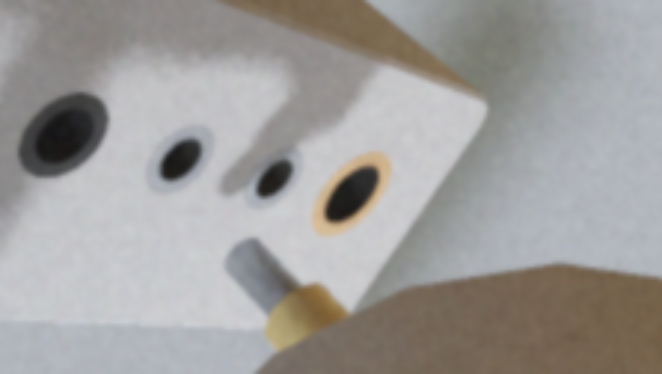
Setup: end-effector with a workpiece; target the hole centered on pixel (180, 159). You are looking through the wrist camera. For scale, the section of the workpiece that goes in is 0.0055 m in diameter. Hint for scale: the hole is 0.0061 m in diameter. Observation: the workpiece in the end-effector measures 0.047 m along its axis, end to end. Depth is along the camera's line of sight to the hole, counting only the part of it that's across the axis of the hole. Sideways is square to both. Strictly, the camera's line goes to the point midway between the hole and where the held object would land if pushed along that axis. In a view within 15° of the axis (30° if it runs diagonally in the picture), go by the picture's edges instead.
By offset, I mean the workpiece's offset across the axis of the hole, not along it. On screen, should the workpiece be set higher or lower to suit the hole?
higher

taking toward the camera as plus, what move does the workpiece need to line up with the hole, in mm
+10.4 mm
